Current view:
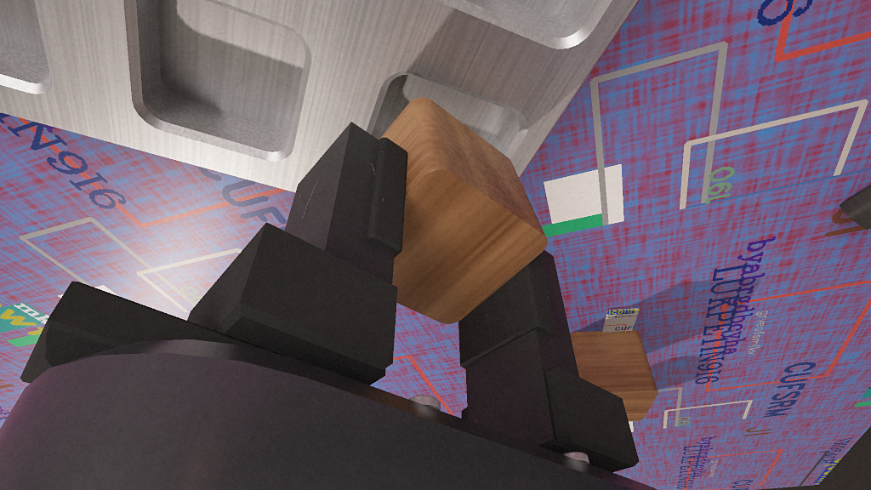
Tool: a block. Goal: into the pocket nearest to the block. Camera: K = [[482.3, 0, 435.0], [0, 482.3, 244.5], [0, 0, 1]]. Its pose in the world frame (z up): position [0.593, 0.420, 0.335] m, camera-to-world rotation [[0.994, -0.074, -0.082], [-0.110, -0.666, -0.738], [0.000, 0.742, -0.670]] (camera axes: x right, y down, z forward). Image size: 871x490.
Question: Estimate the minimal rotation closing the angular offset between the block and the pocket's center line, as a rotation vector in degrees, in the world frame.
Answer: [6, -8, 0]

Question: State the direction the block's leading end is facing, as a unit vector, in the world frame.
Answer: [-0.14, -0.10, -0.99]

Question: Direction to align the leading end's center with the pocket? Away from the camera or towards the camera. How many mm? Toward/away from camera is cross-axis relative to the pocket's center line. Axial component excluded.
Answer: 1.1 mm away

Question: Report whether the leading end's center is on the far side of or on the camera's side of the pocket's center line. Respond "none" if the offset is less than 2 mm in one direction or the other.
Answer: none

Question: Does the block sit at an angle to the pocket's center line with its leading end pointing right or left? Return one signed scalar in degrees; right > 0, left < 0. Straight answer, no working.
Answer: -7.1

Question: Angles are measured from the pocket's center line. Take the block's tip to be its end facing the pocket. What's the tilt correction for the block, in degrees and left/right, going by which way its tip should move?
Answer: 7.1° right

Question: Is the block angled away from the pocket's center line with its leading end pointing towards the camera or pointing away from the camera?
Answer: Away

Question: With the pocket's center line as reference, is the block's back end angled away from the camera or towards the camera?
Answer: Towards

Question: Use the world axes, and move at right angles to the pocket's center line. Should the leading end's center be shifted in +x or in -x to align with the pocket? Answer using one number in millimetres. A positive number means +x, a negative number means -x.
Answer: 2.4

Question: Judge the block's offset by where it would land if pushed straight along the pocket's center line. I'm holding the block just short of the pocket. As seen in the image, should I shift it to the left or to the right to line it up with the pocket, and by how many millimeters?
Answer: To the right, 2.5 mm

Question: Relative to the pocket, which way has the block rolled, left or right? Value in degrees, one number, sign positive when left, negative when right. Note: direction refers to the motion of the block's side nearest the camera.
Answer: -19.3

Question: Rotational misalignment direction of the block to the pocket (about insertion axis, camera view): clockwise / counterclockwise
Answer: clockwise

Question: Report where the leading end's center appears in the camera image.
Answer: (428,177)

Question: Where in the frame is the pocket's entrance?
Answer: (437,152)

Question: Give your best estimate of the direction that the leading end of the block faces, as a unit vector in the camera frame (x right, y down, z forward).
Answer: [-0.12, -0.66, 0.74]

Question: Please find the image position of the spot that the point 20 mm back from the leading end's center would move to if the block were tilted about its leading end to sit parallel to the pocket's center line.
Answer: (427,227)

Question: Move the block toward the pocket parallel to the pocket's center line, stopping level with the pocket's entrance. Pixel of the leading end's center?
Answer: (429,149)
